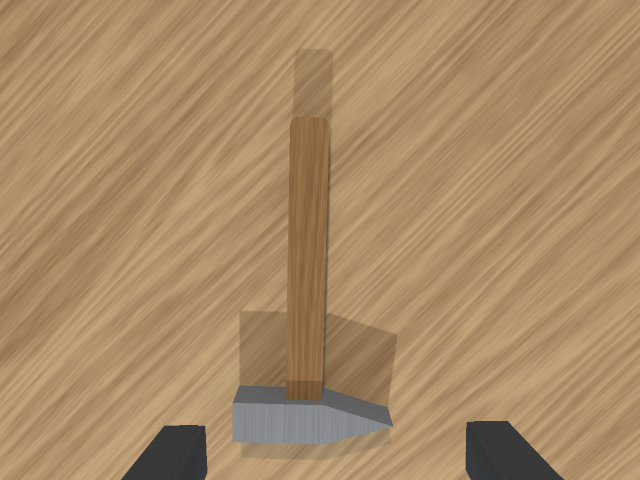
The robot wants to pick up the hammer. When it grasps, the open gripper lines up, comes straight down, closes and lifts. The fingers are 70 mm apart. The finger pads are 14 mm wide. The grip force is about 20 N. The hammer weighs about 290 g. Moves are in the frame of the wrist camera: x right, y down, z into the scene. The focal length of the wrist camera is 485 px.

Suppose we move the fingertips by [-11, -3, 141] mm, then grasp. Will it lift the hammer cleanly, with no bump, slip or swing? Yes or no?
Yes

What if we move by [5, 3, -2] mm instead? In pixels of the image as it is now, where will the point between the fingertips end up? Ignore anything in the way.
[353, 462]

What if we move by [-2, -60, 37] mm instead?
[326, 227]
